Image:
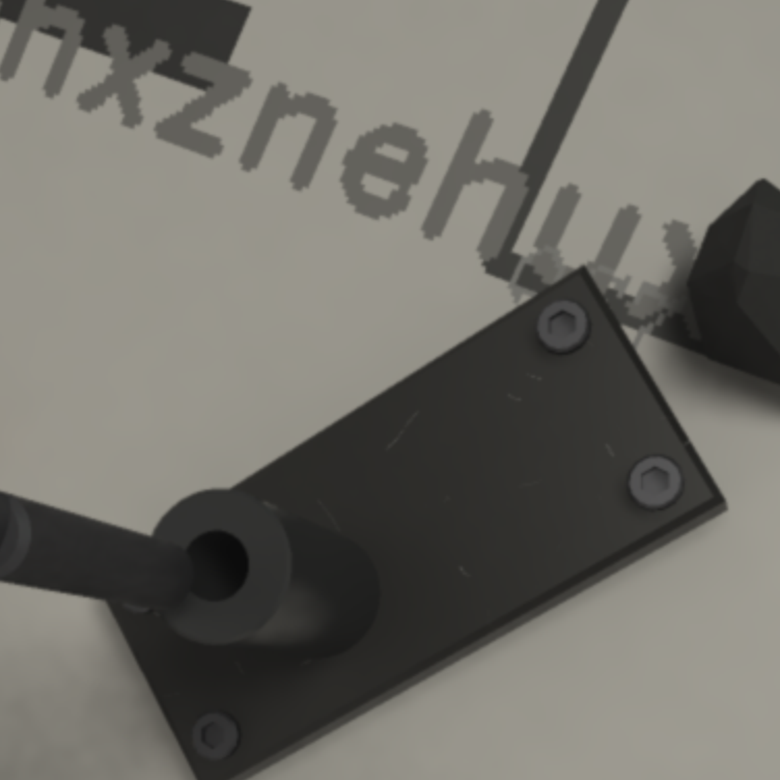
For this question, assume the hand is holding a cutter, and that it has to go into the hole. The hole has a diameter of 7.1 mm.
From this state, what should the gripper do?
Move the cutter 2.2 mm up in the image and 3.9 mm closer to the camera. Then guide it straight in.
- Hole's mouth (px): [215, 565]
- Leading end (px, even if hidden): [163, 576]
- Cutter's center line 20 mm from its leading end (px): [80, 556]
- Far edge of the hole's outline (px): [182, 557]
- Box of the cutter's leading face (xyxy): [137, 548, 189, 603]
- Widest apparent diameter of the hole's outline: 72 px
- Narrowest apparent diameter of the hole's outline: 67 px
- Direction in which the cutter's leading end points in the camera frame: [0.36, 0.01, 0.93]
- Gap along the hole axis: 2.9 mm
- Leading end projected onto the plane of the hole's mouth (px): [173, 578]
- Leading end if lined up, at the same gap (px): [205, 563]
